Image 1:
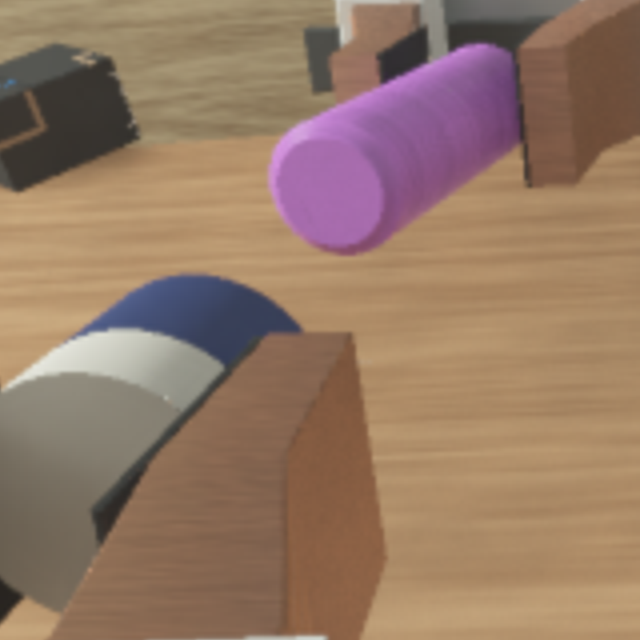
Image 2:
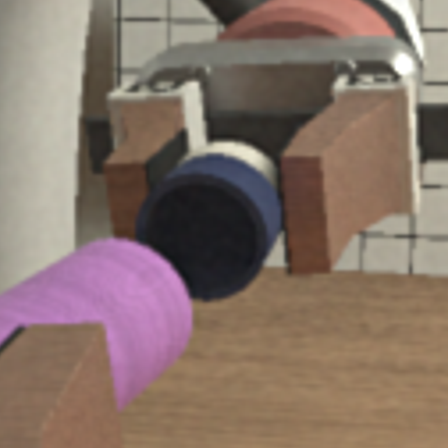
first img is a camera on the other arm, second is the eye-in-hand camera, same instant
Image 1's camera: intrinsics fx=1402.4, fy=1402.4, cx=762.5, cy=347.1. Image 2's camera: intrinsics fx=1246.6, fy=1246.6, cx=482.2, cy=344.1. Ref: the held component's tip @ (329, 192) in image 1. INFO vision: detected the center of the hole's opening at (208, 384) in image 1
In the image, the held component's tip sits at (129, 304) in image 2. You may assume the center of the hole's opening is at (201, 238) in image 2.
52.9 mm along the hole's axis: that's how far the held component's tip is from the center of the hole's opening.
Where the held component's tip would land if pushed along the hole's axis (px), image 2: (208, 203)
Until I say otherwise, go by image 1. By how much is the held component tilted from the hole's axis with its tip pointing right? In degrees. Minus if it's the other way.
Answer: -10
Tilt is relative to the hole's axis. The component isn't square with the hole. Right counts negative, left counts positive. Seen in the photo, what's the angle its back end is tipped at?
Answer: -10°
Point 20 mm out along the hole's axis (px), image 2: (175, 273)
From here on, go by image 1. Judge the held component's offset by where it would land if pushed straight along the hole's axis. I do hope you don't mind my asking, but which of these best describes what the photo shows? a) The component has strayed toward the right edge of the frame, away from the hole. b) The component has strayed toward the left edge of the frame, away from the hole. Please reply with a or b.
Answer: b
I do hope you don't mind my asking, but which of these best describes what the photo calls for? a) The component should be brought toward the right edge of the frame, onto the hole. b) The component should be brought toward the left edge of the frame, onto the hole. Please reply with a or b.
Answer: a
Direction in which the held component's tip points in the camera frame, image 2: [0.17, -0.34, 0.92]
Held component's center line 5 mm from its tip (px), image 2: (112, 317)
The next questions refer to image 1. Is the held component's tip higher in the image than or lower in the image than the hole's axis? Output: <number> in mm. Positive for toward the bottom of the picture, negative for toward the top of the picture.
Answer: -6
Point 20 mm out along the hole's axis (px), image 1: (273, 317)
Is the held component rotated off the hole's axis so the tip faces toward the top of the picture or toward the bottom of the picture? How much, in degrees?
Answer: 1° down
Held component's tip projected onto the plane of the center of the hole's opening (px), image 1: (177, 327)
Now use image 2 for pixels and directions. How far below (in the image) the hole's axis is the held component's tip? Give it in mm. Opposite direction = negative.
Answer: -6
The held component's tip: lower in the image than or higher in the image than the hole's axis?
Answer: Higher
